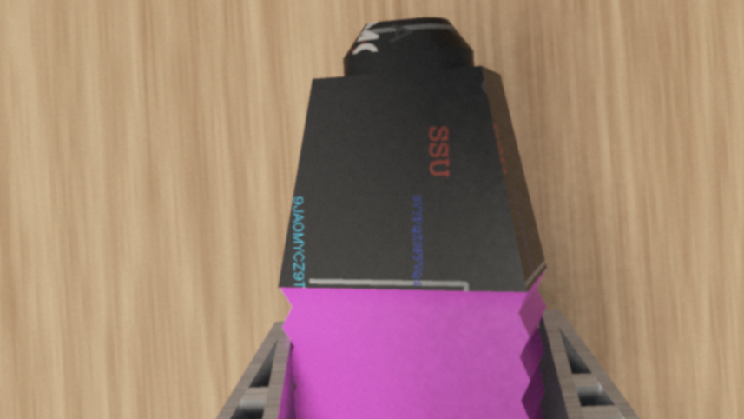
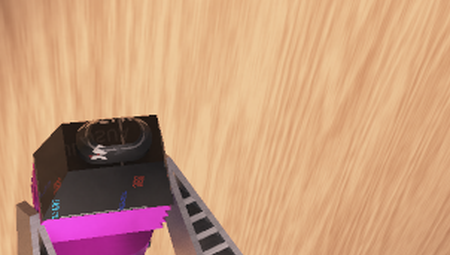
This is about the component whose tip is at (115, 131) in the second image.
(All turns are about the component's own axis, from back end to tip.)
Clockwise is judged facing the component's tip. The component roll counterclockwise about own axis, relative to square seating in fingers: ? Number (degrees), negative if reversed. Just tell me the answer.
-18

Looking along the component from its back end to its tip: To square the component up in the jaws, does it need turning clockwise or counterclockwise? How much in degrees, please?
18° clockwise

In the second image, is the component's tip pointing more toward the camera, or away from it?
Toward

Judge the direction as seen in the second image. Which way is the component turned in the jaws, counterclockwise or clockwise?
Clockwise
